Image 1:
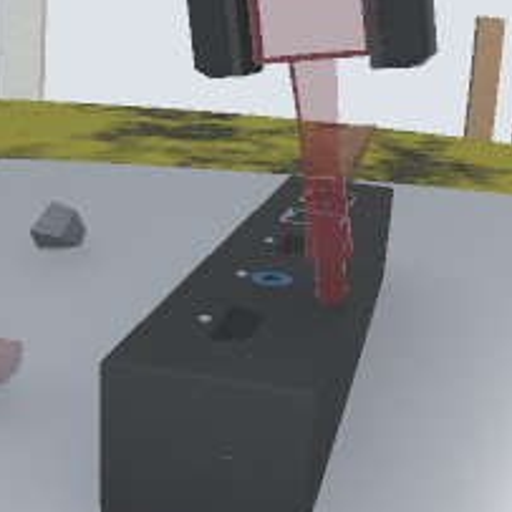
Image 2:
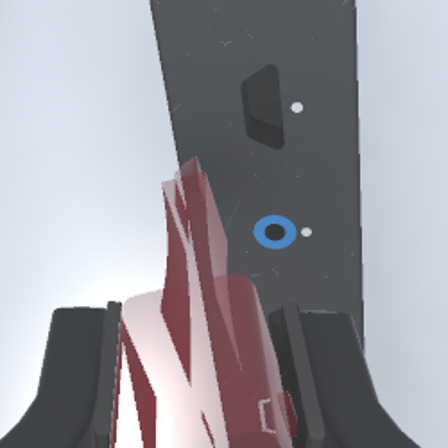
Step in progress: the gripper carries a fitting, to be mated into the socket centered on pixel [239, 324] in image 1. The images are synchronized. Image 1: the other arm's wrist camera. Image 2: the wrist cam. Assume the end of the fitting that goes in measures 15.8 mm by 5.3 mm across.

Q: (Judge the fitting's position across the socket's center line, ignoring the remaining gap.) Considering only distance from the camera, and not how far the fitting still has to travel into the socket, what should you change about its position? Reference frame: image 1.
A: Move it closer to the camera

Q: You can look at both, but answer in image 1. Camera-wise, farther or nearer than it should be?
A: Farther

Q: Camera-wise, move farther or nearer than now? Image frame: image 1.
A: Nearer

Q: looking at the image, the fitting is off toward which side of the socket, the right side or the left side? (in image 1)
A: the right side

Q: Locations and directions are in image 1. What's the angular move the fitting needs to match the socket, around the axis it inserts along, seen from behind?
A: 8 degrees clockwise

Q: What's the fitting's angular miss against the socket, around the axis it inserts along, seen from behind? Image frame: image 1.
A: 8 degrees counterclockwise

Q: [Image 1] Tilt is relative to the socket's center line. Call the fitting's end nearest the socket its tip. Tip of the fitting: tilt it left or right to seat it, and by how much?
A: Left by 9°

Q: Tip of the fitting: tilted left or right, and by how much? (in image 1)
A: Right by 9°
